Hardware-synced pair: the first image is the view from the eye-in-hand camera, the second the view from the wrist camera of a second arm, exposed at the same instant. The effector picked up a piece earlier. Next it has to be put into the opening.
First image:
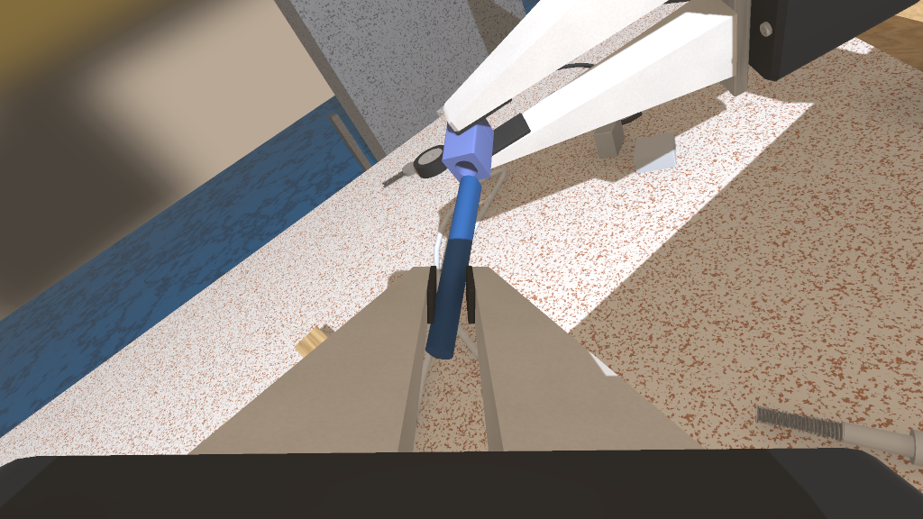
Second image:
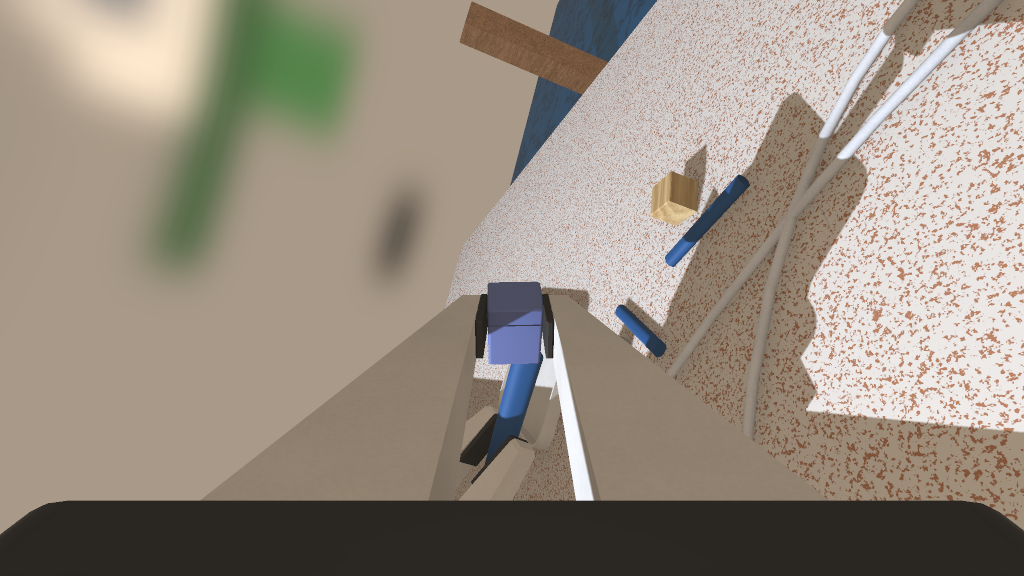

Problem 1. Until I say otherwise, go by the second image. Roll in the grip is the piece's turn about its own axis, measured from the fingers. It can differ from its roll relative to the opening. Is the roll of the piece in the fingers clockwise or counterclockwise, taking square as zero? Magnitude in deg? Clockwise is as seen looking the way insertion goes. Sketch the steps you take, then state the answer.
Across its tip, its midline runs from [514, 354] to [543, 356]
Square in the fingers, that would run from [515, 359] to [540, 351]
So it's rolled about 26° counterclockwise
Final answer: 26° counterclockwise
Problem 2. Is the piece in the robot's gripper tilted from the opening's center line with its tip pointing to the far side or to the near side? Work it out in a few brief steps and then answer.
Tip at [528, 355]
30 mm back along its center line: [513, 409]
If it were straight, that would be at [525, 408]
The difference has a component of 2.3 px to the near side
At about 2.11 px/mm, that's 2.3 / 2.11 = 1.1 mm
Its tail end leans asin(1.1 / 30) = 2° that way, so its tip points to the far side
Final answer: far side
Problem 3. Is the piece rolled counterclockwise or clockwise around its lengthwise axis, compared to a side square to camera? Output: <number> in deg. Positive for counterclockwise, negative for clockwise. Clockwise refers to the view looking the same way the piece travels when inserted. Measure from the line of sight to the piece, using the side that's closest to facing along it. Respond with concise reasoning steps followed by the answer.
Across its tip, its midline runs from [514, 354] to [543, 356]
Square to the camera, that would run from [514, 351] to [542, 359]
So it's rolled about 17° clockwise
Final answer: -17
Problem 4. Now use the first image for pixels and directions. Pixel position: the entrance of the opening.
[466, 169]
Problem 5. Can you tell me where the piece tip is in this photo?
[471, 184]
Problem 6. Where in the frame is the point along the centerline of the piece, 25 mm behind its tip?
[462, 232]
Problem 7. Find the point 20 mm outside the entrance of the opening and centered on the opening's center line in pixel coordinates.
[461, 211]
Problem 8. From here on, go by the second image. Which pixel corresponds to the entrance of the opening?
[513, 348]
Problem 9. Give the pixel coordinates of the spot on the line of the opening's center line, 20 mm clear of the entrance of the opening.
[512, 385]
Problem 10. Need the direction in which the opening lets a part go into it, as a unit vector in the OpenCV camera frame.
[0.02, -0.78, -0.63]
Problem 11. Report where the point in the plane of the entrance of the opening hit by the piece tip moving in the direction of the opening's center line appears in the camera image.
[529, 347]
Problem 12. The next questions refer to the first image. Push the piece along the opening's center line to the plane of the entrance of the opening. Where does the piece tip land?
[471, 176]
